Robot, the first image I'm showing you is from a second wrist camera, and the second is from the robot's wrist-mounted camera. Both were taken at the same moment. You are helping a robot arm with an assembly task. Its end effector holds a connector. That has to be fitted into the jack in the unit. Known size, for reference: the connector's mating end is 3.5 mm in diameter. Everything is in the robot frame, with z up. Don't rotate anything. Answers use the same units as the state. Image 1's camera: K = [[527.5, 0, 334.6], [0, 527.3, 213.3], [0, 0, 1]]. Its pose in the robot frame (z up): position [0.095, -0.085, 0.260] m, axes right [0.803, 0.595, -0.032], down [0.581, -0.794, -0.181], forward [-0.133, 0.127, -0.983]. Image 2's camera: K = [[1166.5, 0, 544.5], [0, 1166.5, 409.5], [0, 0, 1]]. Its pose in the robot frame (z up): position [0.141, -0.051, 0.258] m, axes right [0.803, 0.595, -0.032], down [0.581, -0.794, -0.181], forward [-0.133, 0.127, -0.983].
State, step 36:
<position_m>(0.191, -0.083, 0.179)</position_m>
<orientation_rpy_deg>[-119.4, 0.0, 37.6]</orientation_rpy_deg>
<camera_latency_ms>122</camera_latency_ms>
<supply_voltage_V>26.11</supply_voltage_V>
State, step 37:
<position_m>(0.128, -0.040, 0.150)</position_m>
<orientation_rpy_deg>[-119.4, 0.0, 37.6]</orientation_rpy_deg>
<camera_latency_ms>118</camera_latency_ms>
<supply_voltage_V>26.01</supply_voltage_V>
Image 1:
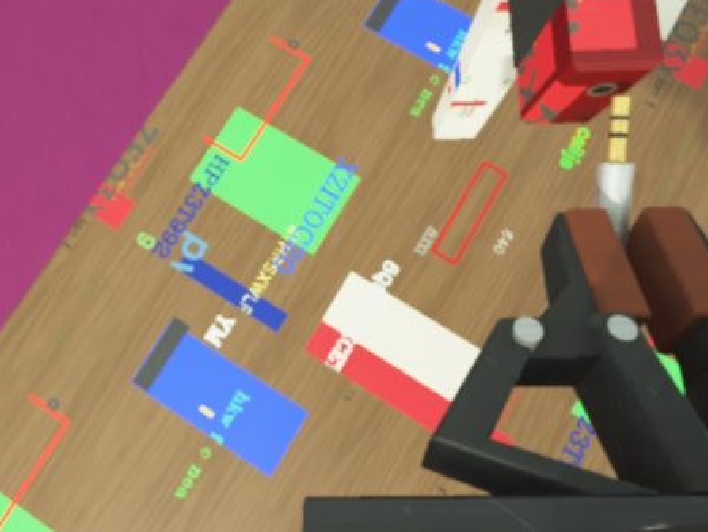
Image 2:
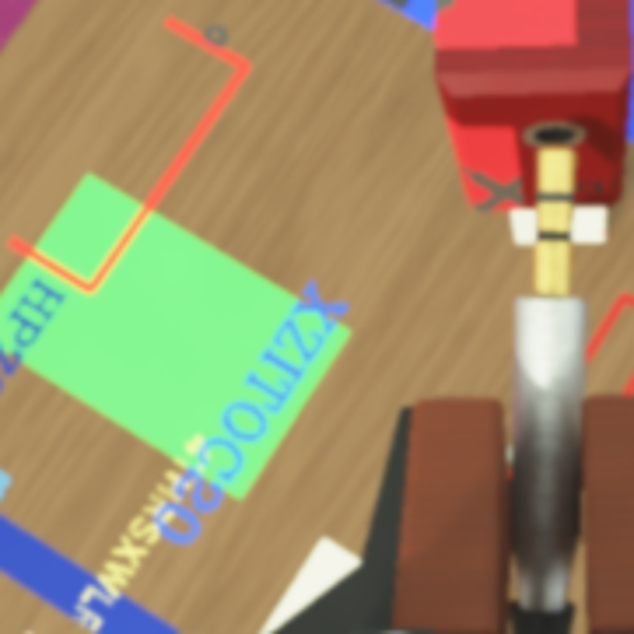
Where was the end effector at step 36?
(0.191, -0.083, 0.179)

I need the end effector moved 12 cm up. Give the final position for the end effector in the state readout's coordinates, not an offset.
(0.128, -0.040, 0.270)

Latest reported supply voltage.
26.01 V

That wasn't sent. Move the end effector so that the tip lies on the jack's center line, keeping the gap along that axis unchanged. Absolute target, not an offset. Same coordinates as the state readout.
(0.128, -0.040, 0.143)
